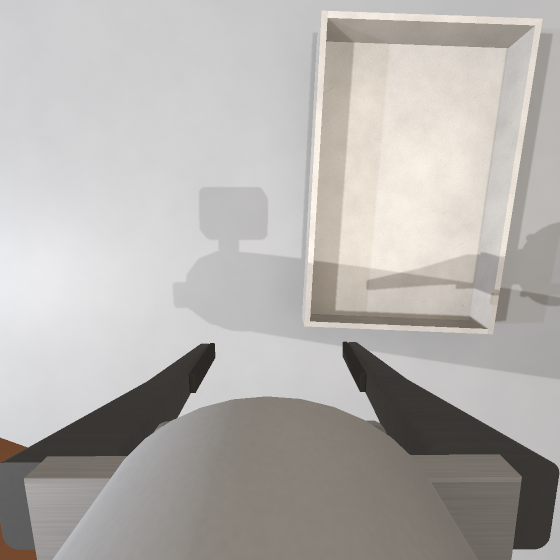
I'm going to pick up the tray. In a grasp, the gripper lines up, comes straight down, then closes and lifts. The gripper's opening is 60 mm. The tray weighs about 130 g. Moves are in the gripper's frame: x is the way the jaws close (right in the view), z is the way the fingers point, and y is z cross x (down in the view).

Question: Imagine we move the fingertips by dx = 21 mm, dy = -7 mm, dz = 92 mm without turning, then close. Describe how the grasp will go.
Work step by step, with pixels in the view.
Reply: Open fingertips: [268, 295] and [344, 294]
Their height above the table: 11 mm
Way in: clear.
The fingers overlap it by 14 mm from their tips.
Width at the pads: 4 mm
Once gripped, the pads press on it head-on.
Weight: about 130 g
Center of mass: [402, 189], 109 mm horizontally from the middle of where it's gripped
The pads can hold that.
Answer: It's held firmly, and lifts cleanly.

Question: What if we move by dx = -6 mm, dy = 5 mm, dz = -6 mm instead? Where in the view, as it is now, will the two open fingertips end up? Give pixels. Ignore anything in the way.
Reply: [198, 366] and [330, 365]

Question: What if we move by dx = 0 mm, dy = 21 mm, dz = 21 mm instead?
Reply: [226, 370] and [333, 369]

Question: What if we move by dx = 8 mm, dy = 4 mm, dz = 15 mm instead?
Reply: [237, 346] and [350, 345]

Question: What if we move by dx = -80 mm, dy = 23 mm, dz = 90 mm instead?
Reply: [143, 334] and [218, 334]
